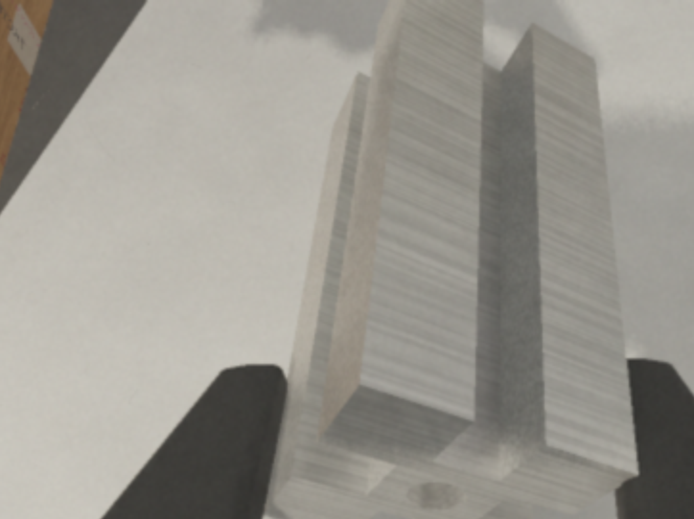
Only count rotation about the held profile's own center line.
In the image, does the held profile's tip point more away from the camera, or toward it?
Away

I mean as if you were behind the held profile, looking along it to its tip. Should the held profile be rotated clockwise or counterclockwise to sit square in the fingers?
Counterclockwise
